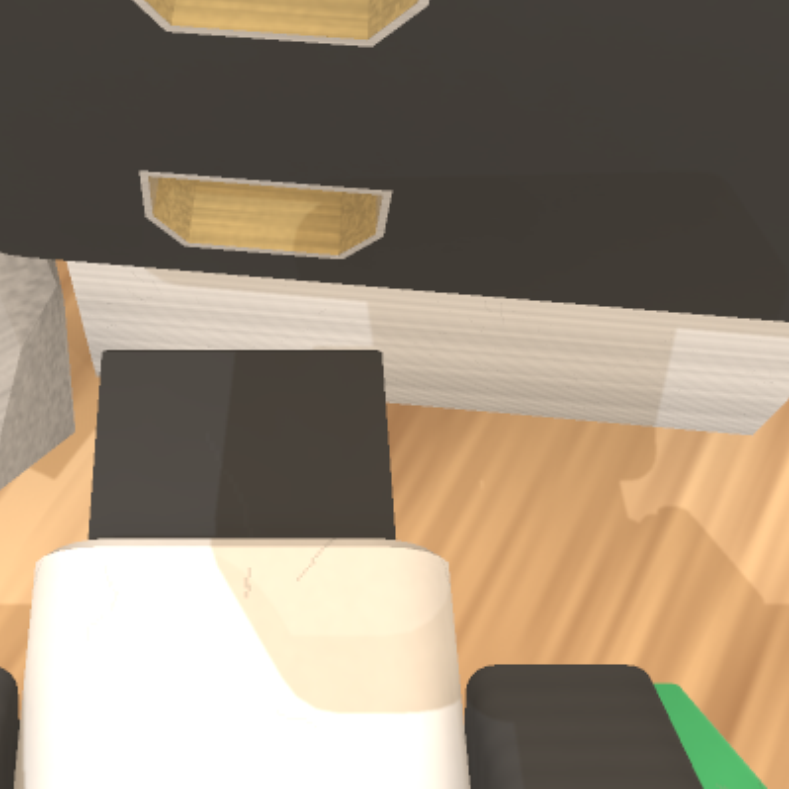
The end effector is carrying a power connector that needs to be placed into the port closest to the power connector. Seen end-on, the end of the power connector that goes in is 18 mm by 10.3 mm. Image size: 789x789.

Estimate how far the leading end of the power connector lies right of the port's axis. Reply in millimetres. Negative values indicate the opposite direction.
0
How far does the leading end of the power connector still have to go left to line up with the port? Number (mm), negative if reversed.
0
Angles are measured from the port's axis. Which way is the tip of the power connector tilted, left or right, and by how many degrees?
Left, 5 degrees
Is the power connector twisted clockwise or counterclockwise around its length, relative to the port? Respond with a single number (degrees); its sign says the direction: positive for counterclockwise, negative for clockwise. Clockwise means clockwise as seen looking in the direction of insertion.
0
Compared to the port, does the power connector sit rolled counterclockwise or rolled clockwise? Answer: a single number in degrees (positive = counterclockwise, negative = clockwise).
0
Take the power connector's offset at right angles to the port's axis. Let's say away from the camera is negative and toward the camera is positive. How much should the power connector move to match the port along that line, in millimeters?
-9 mm
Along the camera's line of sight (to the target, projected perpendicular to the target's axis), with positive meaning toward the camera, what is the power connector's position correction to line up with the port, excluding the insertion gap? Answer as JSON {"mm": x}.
{"mm": -9}
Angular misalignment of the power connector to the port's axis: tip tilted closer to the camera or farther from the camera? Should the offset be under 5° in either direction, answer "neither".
neither
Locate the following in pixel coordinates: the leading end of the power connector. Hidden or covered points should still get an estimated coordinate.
[242, 381]
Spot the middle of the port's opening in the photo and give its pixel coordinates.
[264, 218]
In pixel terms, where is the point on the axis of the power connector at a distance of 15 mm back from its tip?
[242, 617]
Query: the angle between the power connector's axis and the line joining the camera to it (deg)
67
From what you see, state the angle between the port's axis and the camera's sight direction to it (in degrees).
61
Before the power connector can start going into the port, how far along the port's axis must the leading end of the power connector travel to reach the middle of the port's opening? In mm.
18 mm
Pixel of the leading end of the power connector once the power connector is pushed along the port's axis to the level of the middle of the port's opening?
[263, 159]
